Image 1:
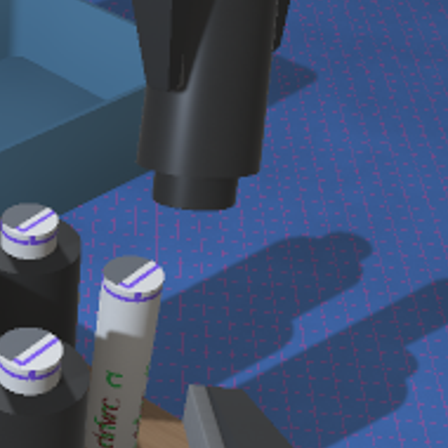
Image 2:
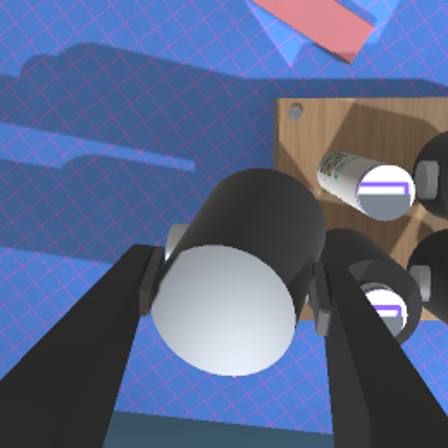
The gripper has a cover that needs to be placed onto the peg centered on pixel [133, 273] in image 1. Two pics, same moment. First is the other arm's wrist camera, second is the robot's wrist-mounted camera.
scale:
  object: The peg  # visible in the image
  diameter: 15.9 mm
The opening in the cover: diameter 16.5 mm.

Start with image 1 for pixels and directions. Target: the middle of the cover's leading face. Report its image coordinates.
(193, 201)
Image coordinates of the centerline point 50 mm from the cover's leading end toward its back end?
(215, 14)
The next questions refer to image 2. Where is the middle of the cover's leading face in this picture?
(268, 214)
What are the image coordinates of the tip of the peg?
(386, 193)
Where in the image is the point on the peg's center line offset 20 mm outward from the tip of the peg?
(409, 202)
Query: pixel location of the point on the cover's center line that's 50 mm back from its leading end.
(227, 300)
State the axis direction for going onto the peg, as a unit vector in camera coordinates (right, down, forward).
[0.01, -0.19, 0.98]
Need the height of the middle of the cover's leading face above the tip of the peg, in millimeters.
4 mm
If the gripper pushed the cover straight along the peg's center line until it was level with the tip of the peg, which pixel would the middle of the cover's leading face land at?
(267, 212)
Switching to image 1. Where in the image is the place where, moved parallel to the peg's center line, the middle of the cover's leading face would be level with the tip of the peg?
(190, 213)
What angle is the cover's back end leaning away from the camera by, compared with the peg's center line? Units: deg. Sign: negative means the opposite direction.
+20
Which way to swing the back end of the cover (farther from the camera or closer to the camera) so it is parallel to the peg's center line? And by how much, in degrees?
Closer, 20 degrees
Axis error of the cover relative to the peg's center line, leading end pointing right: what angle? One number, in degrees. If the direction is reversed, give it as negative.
+3
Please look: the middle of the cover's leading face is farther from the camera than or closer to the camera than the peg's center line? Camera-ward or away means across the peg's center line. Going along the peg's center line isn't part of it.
Farther
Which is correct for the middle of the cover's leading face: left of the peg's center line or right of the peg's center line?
Right
